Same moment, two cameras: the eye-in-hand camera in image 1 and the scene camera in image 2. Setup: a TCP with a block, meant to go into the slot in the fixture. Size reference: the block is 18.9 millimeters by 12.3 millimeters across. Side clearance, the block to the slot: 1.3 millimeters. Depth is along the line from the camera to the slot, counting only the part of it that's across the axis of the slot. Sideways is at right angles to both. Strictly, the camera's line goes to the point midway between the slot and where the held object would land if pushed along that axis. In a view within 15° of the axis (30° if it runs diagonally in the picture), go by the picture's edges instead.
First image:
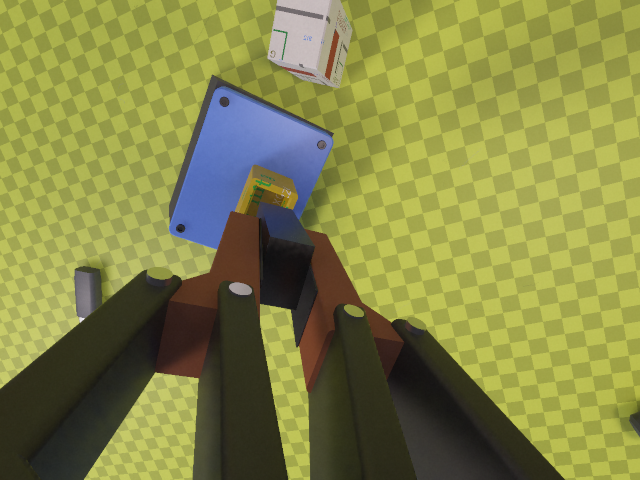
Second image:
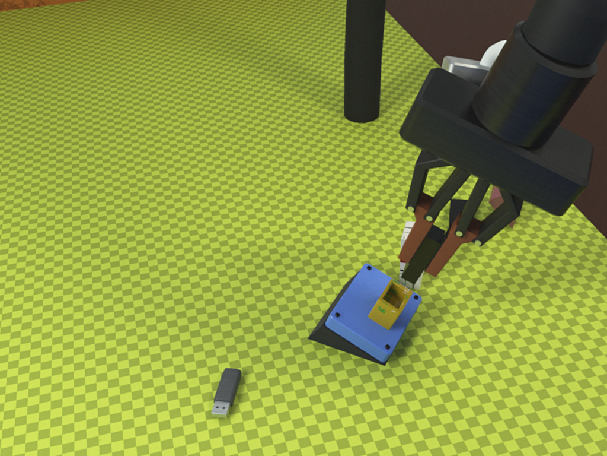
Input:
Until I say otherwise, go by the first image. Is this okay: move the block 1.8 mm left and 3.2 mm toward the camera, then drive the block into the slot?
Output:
Not yet. That move goes the wrong way. Swing the block's rear end 3° left and 6° away from the camera, pivoting on its tip. Turn it 7° clockwise, as seen from its rear end. Move the block 1.8 mm left and 3.2 mm away from the camera. Then slide it straight in.
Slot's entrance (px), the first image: (264, 214)
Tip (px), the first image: (269, 229)
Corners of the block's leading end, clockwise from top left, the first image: (260, 201), (292, 209), (279, 255), (247, 249)
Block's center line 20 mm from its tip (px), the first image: (274, 245)
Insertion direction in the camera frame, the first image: [-0.15, -0.39, 0.91]
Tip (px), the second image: (410, 274)
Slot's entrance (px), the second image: (396, 295)
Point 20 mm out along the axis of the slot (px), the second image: (405, 280)
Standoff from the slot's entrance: 25.4 mm
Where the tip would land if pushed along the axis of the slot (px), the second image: (398, 292)
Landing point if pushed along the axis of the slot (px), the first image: (268, 207)
